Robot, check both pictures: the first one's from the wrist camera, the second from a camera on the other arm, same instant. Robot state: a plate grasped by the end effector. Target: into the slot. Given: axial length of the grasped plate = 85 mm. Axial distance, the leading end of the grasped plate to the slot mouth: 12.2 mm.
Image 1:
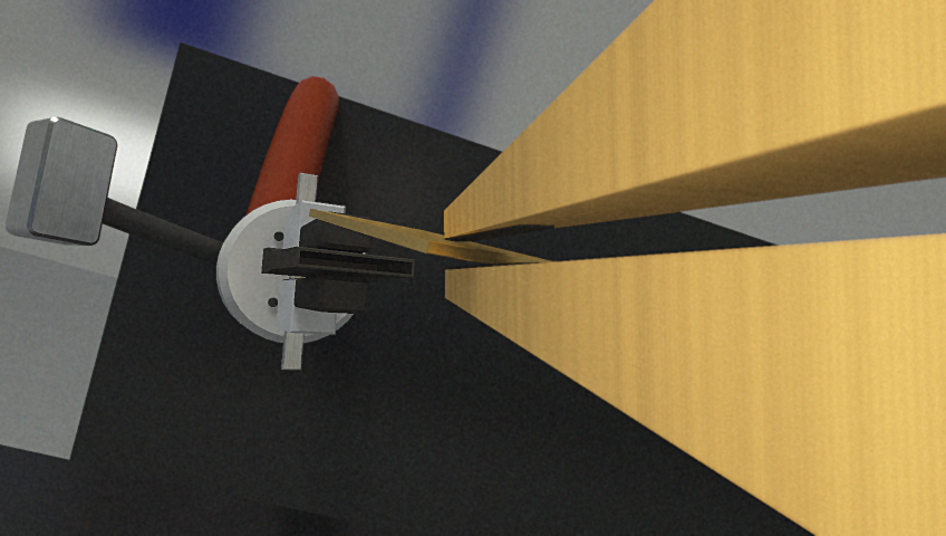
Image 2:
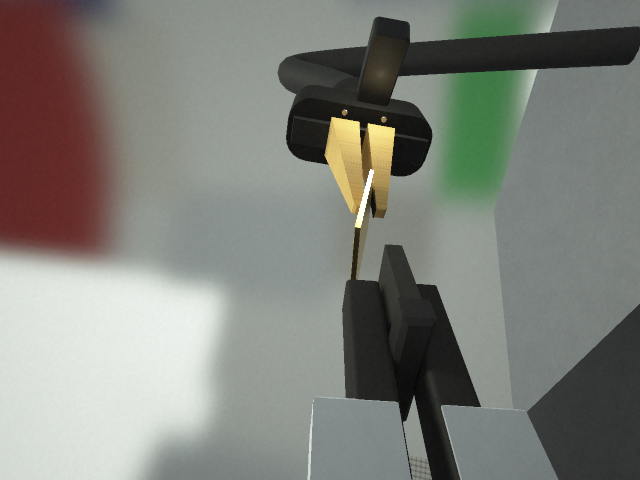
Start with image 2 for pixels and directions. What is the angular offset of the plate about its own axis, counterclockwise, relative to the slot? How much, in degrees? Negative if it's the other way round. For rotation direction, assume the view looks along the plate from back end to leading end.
-3

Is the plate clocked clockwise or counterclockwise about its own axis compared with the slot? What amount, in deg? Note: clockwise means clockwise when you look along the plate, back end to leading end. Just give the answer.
Clockwise, 3°

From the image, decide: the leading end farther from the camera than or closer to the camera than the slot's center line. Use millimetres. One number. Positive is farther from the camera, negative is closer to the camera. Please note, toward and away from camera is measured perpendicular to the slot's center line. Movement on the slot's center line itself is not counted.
-5.8

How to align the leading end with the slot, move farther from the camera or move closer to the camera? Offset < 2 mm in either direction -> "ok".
Farther

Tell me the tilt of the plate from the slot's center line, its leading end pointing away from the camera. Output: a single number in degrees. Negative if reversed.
-3

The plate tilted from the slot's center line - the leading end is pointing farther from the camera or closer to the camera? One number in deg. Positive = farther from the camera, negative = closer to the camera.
-3

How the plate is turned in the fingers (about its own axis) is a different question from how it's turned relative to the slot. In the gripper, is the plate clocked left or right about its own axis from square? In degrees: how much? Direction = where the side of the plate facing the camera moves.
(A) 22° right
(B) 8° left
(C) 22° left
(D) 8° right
B

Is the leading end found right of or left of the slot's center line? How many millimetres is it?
Left, 11.4 mm

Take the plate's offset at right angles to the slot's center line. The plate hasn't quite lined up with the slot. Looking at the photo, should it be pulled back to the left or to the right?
It should be pulled back to the right.
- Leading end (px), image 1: (368, 223)
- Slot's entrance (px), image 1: (358, 263)
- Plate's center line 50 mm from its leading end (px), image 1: (436, 241)
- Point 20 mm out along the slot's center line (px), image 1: (381, 261)
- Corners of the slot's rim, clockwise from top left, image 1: (300, 250), (412, 262), (411, 274), (299, 263)
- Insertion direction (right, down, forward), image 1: [-0.53, 0.02, 0.85]
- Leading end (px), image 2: (354, 266)
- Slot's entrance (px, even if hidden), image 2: (384, 288)
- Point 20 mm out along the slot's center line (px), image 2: (378, 263)
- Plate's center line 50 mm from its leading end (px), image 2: (364, 220)
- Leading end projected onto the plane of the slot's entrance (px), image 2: (356, 281)
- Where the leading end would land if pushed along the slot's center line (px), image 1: (355, 226)
